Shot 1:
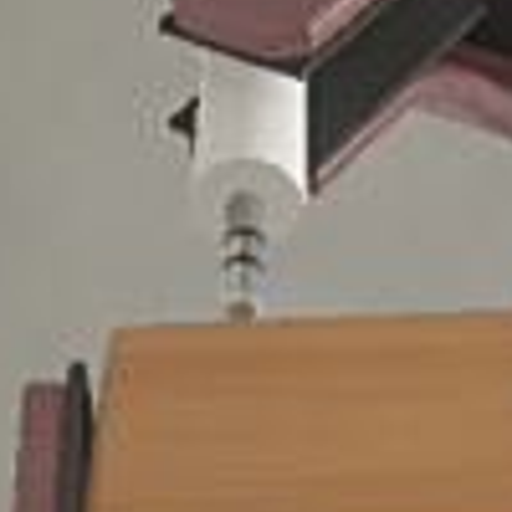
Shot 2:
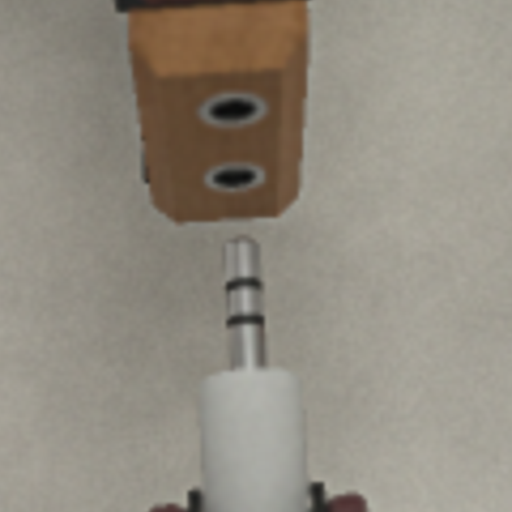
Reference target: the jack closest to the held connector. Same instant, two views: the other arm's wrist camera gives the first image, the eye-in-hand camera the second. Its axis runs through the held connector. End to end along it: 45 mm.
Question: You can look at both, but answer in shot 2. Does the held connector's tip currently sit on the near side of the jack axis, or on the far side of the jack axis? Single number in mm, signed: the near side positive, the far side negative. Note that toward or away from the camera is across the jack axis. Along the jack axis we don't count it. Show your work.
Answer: Shot 2: tip at (241, 242), jack at (234, 177)
Shot 1: tip at (241, 312), jack at (269, 361)
Let g be the gap along the axis, d the offset away from shot 2's camera, and s the offset to the right in shot 2
s ≈ 0.3 mm
In shot 2 it looks 6.0 mm out along the axis: 0.91 g + 0.42 d = 6.0
In shot 1 it looks -2.4 mm across the axis (right is positive): -1.0 d - 0.09 s = -2.4
Solving: g = 5.5 mm, d = 2.4 mm
Answer: -2.4

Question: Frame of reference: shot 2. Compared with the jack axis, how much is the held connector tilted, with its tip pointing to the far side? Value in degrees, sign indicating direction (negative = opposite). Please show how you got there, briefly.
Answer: If it were straight, the held connector would be seen about 67° from end-on
It's seen about 67° from end-on
Its rear end leans 67 - 67 = 0°
Answer: 0

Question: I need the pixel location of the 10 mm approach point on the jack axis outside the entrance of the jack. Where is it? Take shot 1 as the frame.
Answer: (272, 277)

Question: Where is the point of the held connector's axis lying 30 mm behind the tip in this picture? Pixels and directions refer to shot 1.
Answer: (252, 94)

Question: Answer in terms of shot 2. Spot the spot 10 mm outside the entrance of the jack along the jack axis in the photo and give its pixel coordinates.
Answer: (240, 278)

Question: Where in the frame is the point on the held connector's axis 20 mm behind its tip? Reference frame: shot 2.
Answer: (253, 447)

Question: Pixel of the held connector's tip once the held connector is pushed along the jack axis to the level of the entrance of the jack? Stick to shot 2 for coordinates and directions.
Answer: (238, 187)

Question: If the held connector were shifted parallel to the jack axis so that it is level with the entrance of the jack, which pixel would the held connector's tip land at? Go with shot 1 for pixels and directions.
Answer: (238, 359)
